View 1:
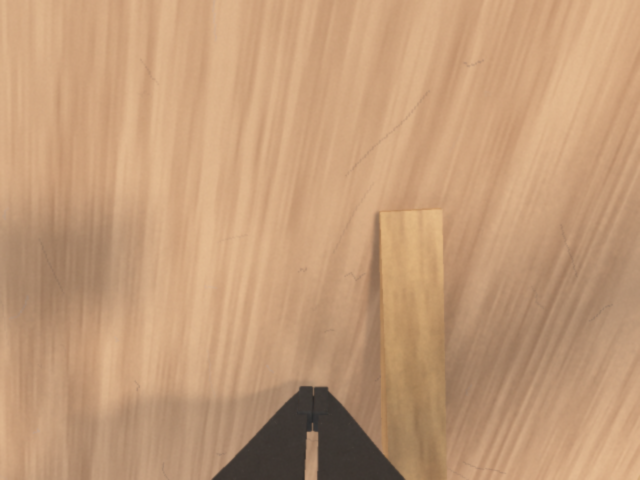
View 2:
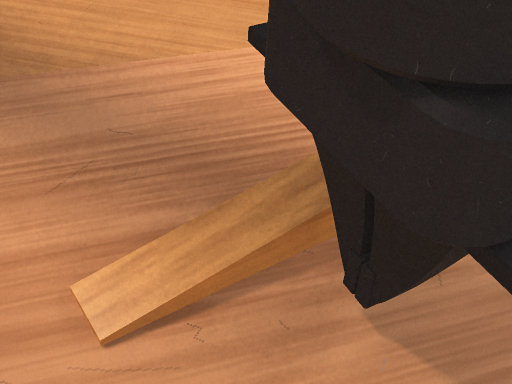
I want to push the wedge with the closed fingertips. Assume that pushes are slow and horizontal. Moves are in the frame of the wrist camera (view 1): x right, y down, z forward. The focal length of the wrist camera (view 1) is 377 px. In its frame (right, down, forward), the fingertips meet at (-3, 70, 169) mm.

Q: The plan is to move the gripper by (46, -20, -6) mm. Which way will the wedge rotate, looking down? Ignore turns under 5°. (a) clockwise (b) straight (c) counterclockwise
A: a

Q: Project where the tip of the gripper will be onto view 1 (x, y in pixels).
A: (418, 355)

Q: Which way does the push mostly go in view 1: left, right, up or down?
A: right

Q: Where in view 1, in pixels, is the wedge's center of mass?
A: (411, 376)
